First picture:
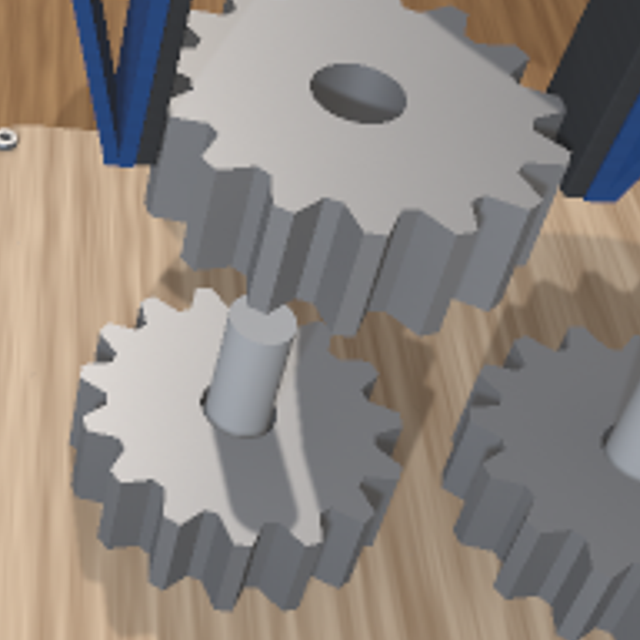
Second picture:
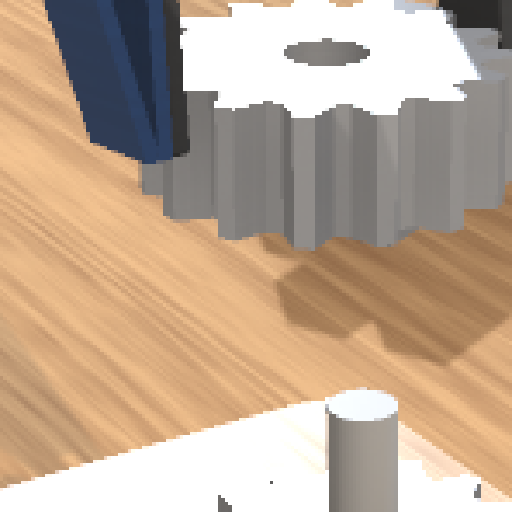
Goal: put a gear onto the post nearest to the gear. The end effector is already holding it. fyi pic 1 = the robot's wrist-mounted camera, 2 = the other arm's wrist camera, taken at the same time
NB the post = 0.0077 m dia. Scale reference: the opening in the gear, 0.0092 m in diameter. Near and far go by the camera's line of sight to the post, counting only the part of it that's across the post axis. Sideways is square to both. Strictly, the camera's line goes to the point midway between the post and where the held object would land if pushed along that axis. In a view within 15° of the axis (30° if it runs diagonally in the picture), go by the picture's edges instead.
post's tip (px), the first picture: (263, 319)
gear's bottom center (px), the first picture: (329, 192)
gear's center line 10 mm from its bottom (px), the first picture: (349, 120)
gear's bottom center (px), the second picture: (326, 177)
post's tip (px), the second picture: (362, 405)
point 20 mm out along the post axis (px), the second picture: (363, 232)
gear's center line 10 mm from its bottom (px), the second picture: (326, 86)
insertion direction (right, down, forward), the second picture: [-0.01, 0.94, 0.35]
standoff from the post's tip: 25.1 mm
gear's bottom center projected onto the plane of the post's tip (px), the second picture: (326, 393)
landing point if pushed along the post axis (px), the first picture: (283, 349)
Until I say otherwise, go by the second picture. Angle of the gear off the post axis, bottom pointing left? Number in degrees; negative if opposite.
0
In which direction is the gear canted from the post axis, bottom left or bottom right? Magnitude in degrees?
0°
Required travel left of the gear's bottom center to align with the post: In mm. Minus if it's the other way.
-3.9
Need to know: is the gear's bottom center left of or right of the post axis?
left
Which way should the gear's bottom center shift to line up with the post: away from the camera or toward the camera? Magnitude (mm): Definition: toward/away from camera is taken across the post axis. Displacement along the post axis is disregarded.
toward, 2.7 mm
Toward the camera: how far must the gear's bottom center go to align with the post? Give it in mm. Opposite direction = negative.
+2.7
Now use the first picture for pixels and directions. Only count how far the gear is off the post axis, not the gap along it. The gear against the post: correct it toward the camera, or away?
away
